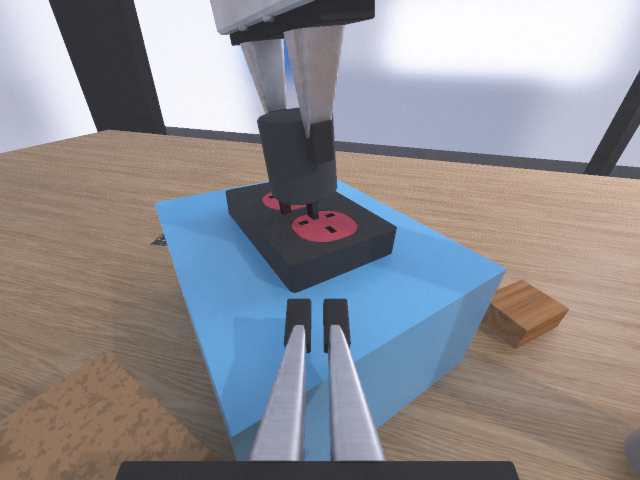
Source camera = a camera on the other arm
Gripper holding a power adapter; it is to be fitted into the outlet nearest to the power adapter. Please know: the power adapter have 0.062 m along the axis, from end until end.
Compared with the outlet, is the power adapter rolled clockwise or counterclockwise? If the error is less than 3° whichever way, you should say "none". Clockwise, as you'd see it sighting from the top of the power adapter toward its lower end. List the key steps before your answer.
Across its lower end, its midline runs from [288, 220] to [324, 206]
Matched to the outlet, that would run from [288, 220] to [324, 206]
So it's rolled about 0°
=> none
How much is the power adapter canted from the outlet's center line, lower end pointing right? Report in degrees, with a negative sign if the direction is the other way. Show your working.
Lower end at [307, 213]
50 mm back along its center line: [297, 136]
If it were straight, that would be at [308, 135]
The difference has a component of 10.5 px left
At about 1.74 px/mm, that's 10.5 / 1.74 = 6.0 mm
Its top leans asin(6.0 / 50) = 7° that way, so its lower end points right
=> 7
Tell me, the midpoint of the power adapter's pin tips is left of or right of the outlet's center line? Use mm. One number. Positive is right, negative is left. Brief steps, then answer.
Lower end at [307, 213], outlet at [324, 224]
Gap along the axis ≈ 8.4 mm
Pushed straight in, it lands at [307, 224]
Its miss has a component of 17.3 px left
Scale that way ≈ 1.46 px/mm
Offset = 17.3 / 1.46 = 11.8 mm
=> -11.8
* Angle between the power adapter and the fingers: 0°
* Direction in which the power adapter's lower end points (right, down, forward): [0.09, 0.83, 0.55]
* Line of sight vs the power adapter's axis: 61°
